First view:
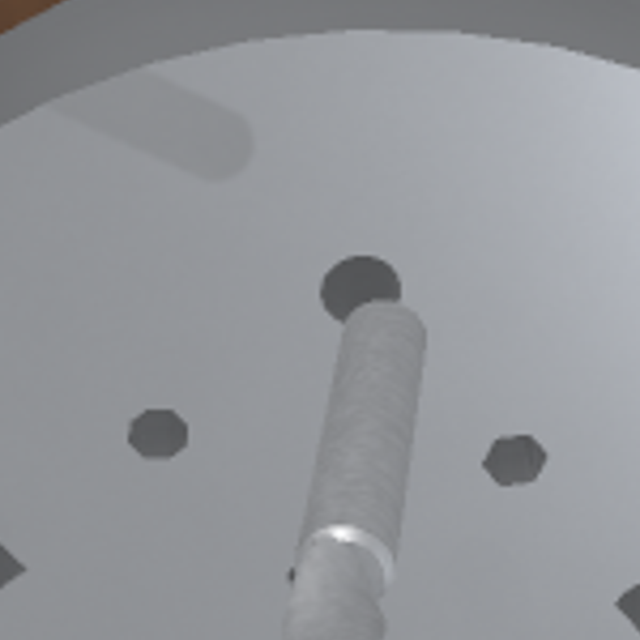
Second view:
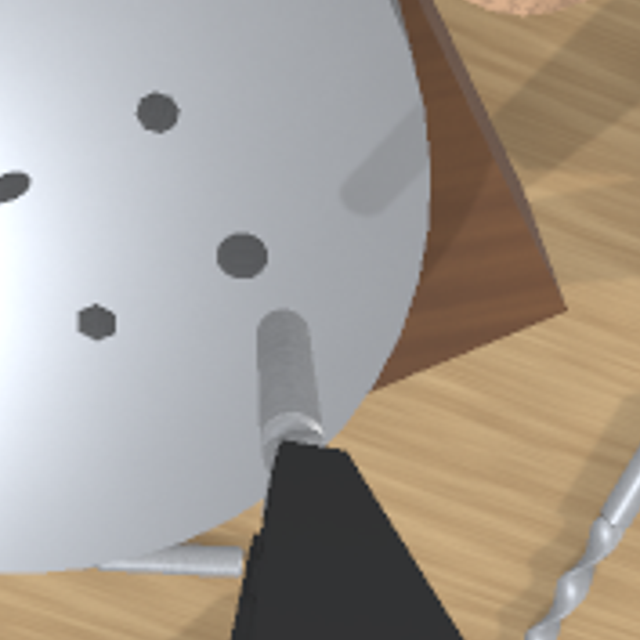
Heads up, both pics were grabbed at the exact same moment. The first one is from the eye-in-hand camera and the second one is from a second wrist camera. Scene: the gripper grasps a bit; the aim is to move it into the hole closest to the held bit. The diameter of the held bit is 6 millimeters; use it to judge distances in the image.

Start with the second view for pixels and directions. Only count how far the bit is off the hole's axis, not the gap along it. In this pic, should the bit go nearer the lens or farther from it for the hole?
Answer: Nearer

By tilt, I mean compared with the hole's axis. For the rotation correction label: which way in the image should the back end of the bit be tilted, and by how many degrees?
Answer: Left, 2°

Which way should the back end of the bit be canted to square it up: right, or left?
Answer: It should be canted left.

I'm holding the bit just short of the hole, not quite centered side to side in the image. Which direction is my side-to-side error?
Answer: Rightward.

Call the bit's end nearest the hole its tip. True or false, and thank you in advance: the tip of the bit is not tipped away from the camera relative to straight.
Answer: False
